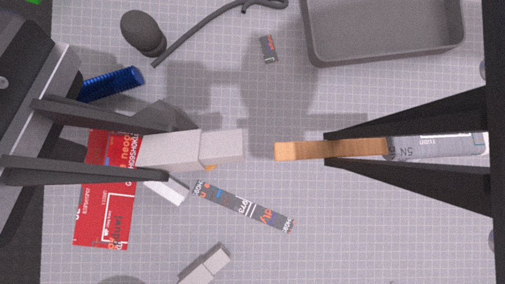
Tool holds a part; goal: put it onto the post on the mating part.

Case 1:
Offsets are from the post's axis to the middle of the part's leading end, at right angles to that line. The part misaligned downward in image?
No

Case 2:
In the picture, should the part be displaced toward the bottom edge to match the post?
Yes

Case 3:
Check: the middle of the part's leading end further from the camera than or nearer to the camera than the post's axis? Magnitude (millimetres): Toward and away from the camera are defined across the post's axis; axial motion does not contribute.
Further, 3 mm

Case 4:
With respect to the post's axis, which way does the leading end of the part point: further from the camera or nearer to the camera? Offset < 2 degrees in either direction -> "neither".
Nearer

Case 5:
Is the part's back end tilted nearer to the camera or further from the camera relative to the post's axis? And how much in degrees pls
Further, 12 degrees

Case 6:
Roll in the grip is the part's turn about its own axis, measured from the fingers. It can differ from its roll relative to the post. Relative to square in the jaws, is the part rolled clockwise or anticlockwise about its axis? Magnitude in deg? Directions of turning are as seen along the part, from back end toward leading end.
Anticlockwise, 11 degrees

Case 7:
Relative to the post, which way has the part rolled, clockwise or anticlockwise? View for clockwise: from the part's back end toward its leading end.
Anticlockwise

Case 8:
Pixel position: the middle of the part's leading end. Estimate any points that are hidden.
[243, 144]

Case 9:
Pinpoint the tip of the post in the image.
[274, 151]

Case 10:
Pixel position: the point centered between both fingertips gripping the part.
[173, 154]

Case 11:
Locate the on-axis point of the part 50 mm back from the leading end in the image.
[157, 154]

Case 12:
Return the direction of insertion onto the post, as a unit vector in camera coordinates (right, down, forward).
[0.99, -0.04, 0.14]

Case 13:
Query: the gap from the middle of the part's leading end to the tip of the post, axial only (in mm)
17 mm

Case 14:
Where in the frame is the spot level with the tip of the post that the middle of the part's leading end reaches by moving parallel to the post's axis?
[272, 143]
